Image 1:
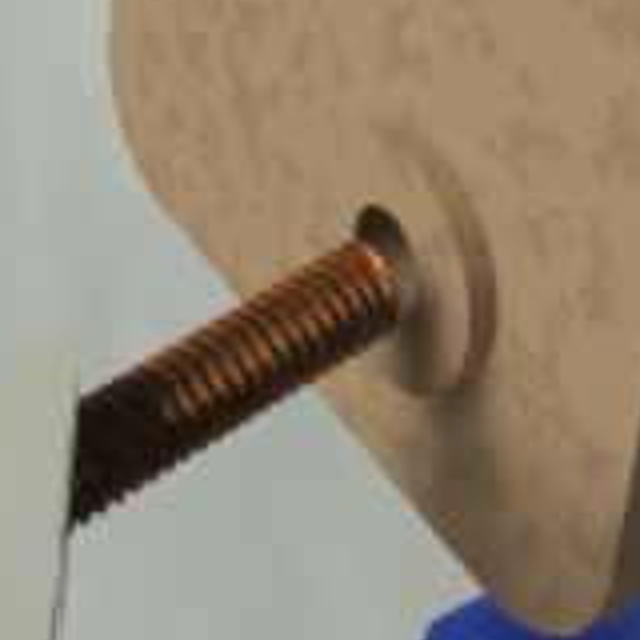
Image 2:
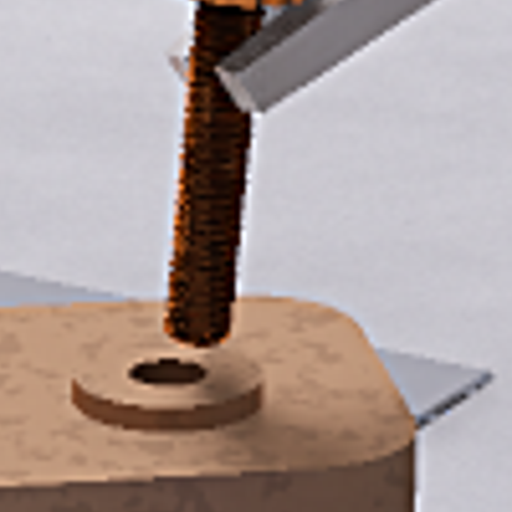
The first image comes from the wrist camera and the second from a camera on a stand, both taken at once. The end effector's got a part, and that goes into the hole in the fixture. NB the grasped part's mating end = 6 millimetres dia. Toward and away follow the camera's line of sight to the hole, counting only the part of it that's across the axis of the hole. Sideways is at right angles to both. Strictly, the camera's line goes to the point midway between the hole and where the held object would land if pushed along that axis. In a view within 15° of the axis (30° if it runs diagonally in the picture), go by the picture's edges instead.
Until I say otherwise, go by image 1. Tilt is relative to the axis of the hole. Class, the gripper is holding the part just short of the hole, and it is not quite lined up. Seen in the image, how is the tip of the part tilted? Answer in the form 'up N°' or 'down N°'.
up 8°
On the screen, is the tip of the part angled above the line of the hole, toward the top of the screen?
Yes
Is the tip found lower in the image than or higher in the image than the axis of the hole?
lower
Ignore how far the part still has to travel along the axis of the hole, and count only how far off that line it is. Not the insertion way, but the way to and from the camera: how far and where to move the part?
2.8 mm farther from the camera
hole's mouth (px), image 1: (385, 259)
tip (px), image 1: (374, 284)
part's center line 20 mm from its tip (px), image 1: (97, 451)
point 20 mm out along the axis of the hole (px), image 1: (109, 363)
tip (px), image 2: (197, 332)
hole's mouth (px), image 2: (168, 372)
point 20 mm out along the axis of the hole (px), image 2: (167, 148)
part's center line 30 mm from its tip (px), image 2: (229, 7)
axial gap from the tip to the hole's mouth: 3.0 mm
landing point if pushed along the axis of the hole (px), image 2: (197, 366)
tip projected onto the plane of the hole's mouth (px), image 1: (413, 269)
